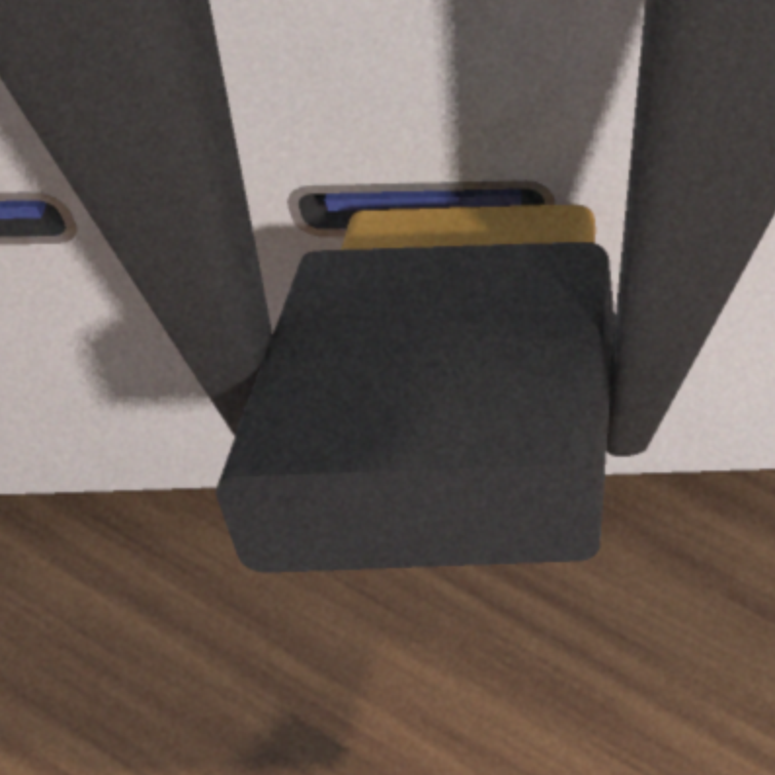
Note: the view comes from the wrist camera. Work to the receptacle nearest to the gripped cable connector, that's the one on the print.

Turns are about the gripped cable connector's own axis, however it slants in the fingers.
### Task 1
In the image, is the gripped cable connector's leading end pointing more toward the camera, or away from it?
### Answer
away
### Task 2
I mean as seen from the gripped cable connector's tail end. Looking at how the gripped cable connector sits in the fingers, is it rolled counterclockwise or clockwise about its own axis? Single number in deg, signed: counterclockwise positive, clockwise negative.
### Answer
8
